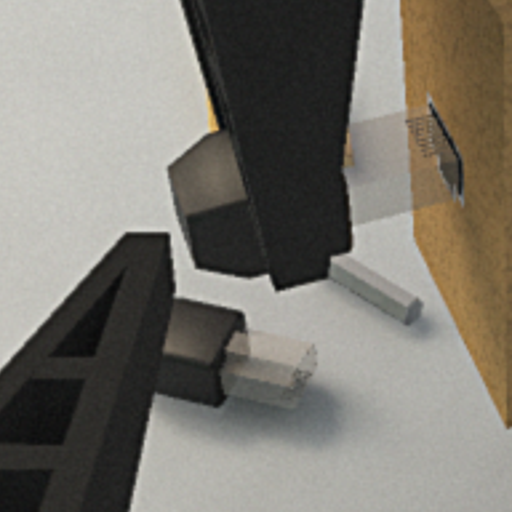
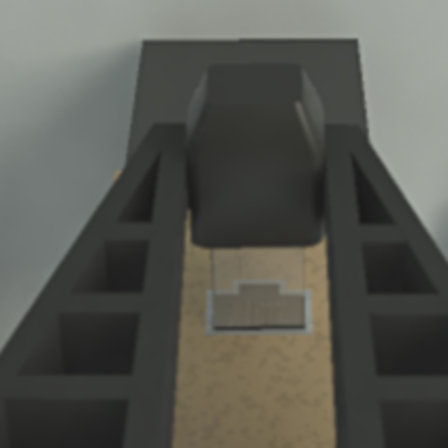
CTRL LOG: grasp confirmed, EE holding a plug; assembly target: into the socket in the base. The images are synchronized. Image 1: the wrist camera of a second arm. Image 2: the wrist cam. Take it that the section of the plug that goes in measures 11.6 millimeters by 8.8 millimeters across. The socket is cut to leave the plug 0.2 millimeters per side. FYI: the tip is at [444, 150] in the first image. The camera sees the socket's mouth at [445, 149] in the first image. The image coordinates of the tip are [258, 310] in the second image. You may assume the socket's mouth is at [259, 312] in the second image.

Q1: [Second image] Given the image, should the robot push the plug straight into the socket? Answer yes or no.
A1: Yes. It's lined up and straight, so push it straight in.
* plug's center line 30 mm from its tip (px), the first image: [218, 208]
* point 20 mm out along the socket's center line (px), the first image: [296, 186]
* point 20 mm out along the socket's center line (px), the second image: [256, 188]
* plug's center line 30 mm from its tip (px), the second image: [255, 117]
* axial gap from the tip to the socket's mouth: 0.2 mm
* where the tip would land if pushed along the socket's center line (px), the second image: [258, 311]
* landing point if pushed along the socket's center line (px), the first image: [446, 150]
